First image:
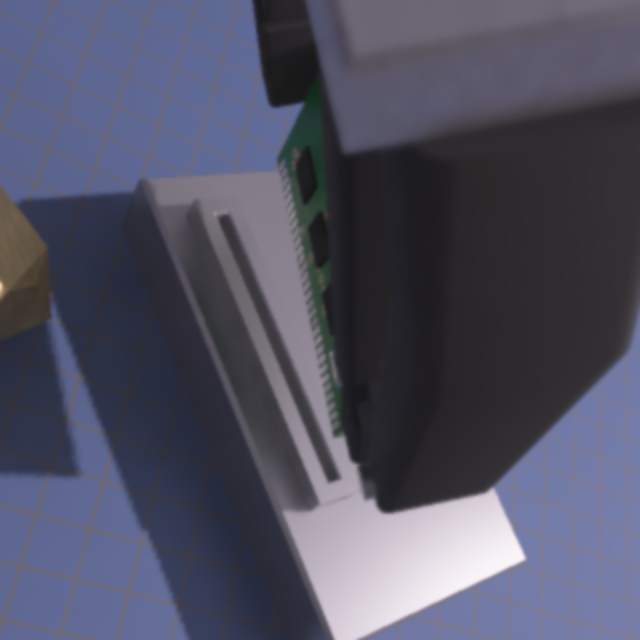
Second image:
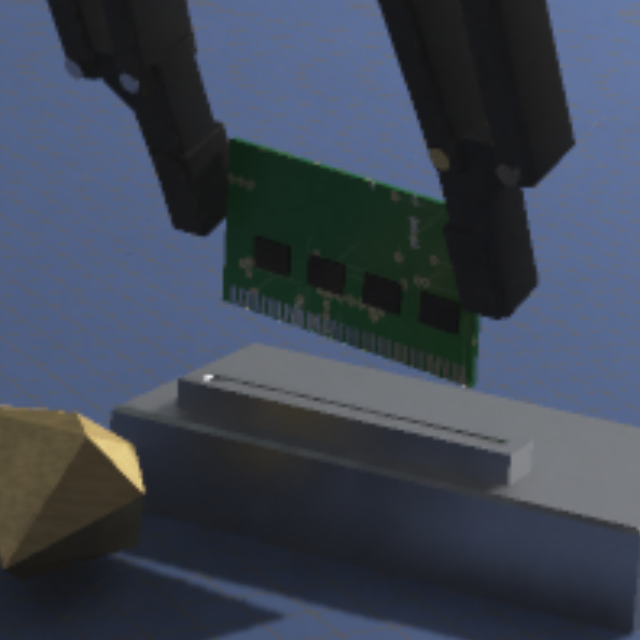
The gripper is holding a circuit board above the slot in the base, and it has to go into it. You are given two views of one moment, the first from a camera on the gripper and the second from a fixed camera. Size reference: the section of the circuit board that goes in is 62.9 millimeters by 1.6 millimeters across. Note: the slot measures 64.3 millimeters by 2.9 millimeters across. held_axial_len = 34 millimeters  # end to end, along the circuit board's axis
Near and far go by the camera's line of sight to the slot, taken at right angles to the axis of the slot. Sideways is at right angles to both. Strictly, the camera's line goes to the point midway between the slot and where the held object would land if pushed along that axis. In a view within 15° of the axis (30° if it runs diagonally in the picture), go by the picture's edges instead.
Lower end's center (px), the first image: (307,293)
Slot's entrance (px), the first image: (277,343)
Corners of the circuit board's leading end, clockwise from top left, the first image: (277,164), (284,164), (339,433), (332,433)
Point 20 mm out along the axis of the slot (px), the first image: (317,297)
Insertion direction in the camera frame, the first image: [-0.46, 0.30, 0.83]
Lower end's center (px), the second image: (344,342)
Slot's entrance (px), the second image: (352,409)
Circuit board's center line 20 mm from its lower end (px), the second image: (350,245)
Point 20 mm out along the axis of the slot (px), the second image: (361,308)
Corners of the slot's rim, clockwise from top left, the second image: (205,378), (212,374), (506,441), (500,445)
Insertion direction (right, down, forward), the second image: [-0.09, 0.99, 0.06]
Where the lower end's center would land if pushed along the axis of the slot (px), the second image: (340,399)
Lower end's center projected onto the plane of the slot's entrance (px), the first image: (285,320)

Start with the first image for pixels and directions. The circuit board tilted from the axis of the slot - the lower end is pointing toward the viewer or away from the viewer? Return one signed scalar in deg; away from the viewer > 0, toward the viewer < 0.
6

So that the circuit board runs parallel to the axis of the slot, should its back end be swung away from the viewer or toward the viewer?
Away

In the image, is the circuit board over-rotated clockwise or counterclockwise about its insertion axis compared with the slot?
clockwise

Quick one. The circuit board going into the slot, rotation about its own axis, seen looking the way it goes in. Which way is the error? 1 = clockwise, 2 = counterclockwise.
1

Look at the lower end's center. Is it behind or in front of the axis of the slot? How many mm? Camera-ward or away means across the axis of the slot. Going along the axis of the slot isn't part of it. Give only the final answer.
6.2 mm behind

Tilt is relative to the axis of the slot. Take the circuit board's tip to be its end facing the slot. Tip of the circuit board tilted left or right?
Right
